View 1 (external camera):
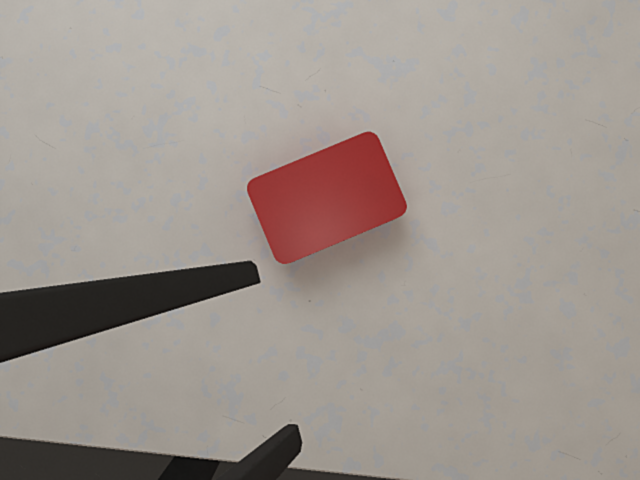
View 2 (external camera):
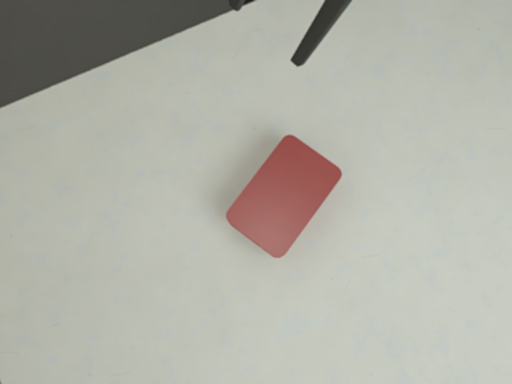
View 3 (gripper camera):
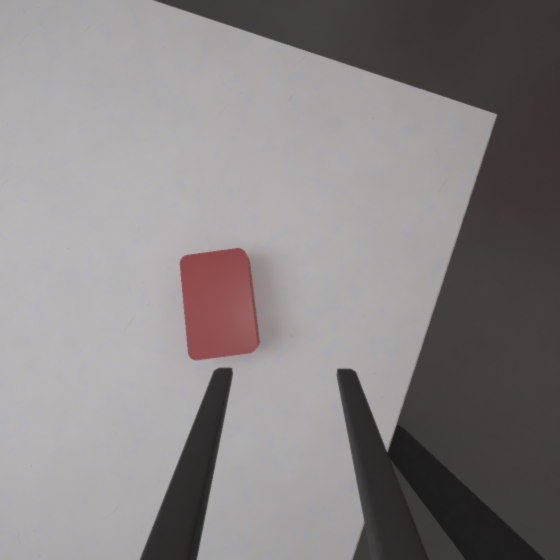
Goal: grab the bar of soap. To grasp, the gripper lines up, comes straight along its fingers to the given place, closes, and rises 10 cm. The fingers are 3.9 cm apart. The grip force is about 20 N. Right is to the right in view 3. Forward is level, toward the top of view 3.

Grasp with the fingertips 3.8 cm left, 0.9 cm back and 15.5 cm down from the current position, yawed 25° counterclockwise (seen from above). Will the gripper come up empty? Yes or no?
Yes
